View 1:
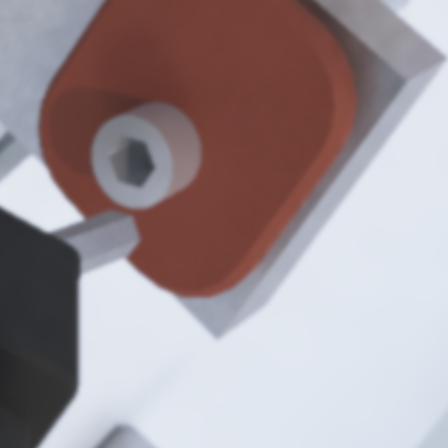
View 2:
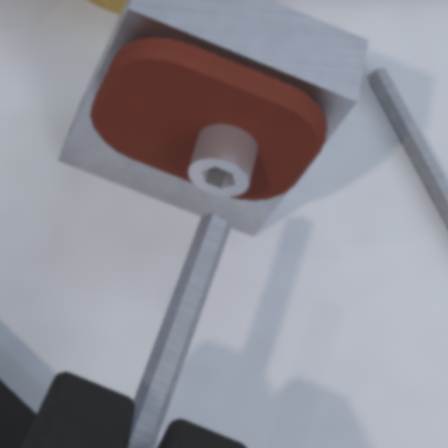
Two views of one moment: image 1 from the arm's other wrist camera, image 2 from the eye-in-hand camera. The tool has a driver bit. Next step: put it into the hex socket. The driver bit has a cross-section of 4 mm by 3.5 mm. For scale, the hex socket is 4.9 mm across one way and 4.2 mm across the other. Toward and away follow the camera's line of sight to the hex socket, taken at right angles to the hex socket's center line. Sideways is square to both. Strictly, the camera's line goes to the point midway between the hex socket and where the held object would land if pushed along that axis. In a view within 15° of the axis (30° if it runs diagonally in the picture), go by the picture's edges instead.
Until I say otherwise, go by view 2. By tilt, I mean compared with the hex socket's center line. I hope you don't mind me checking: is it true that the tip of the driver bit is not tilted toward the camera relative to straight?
No
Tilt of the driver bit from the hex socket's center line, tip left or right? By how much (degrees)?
Right, 4 degrees
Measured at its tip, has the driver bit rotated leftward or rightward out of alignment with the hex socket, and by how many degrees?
Rightward, 4°
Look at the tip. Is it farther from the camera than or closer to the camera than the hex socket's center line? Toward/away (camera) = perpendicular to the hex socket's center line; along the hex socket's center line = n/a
Closer
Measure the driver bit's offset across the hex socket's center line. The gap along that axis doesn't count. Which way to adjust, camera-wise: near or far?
Far.
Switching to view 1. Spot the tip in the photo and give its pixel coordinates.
[120, 233]
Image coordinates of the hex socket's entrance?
[131, 161]
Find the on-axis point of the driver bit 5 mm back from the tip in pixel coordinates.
[91, 243]
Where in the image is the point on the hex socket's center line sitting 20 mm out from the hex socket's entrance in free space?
[16, 218]
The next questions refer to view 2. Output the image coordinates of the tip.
[216, 220]
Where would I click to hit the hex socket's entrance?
[218, 177]
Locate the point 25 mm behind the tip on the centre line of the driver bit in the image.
[150, 404]
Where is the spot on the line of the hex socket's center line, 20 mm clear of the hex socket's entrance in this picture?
[183, 308]
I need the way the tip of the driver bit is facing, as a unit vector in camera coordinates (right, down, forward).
[0.29, -0.72, 0.64]
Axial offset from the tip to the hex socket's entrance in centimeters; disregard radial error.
1.0 cm
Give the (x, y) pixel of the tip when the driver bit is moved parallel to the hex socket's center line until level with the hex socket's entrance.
[233, 158]
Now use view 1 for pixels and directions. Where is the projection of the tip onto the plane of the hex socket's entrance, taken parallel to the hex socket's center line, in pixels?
[172, 204]
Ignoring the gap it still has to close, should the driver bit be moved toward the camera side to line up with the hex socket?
No
